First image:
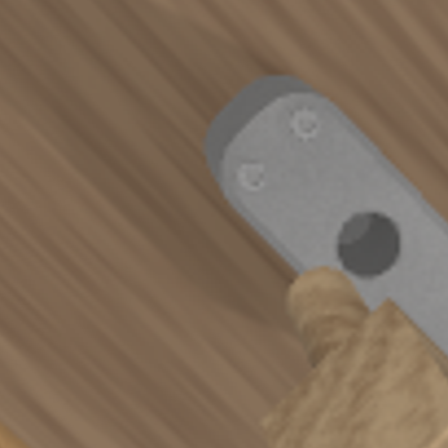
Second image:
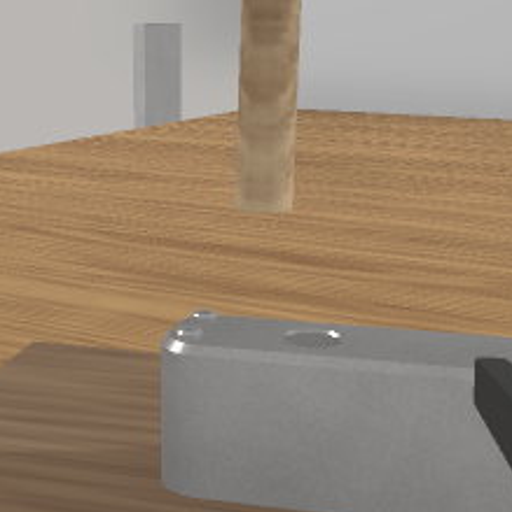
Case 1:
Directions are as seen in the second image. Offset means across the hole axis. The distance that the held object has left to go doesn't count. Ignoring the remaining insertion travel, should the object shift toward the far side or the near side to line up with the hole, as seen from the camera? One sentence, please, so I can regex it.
It should shift toward the far side.
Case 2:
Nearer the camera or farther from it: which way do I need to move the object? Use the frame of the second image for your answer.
Farther from it.
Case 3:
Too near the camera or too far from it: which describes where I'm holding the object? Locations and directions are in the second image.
Too near the camera.
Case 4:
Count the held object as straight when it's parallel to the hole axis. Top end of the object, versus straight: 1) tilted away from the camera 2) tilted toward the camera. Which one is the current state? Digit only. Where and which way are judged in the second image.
2
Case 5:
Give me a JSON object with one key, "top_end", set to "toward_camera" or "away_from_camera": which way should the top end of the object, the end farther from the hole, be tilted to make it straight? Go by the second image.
{"top_end": "away_from_camera"}
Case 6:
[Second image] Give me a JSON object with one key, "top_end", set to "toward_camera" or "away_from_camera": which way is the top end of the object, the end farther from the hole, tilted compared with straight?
{"top_end": "toward_camera"}
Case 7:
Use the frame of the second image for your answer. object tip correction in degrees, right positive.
2
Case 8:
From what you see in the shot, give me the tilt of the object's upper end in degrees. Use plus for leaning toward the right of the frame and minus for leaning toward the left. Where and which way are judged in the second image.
2°
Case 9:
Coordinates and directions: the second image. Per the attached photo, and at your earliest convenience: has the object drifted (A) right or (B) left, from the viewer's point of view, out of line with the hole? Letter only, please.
B
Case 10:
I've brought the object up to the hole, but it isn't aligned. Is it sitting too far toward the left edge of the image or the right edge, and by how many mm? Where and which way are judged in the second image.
The left edge, 8.2 mm
